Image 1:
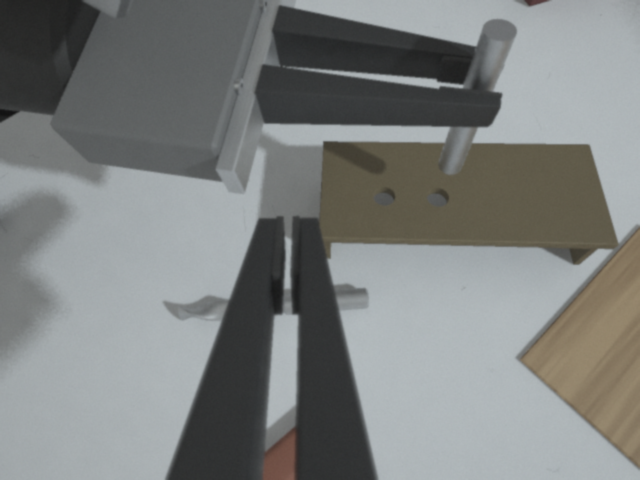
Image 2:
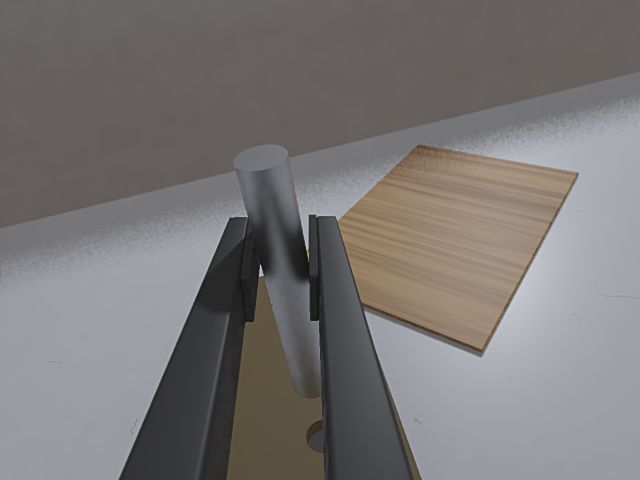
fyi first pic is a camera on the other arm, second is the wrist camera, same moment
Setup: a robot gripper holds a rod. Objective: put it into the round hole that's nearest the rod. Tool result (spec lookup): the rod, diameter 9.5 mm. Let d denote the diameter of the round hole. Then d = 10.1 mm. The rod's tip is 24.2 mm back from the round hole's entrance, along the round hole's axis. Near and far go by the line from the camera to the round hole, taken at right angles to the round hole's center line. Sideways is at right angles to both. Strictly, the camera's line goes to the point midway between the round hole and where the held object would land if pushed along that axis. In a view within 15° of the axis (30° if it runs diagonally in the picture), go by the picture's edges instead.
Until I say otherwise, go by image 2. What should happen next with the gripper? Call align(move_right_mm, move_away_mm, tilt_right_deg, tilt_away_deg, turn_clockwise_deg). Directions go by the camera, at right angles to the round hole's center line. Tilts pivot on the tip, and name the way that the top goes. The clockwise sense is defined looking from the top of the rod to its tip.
align(-0.1, 0.0, 1, 0, 0)
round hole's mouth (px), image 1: (437, 197)
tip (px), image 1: (449, 165)
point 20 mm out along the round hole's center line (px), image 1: (447, 171)
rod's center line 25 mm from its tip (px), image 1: (465, 122)
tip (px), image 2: (312, 382)
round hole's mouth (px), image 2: (323, 435)
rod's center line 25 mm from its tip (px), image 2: (296, 311)
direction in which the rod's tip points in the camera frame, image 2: [0.14, 0.79, 0.60]
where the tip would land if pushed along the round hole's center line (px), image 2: (323, 435)
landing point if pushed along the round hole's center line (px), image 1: (437, 197)
